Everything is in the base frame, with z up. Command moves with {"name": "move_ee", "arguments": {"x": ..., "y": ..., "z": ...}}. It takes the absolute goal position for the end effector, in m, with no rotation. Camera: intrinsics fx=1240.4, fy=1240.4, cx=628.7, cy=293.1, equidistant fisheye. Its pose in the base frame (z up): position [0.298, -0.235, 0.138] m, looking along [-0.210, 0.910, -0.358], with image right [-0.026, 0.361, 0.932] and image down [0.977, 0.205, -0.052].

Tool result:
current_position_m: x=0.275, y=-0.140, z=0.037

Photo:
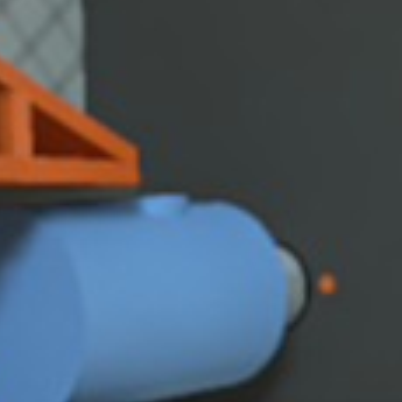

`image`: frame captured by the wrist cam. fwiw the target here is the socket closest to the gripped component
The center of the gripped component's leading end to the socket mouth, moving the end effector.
{"name": "move_ee", "arguments": {"x": 0.275, "y": -0.140, "z": 0.037}}

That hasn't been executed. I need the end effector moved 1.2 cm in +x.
{"name": "move_ee", "arguments": {"x": 0.287, "y": -0.140, "z": 0.037}}
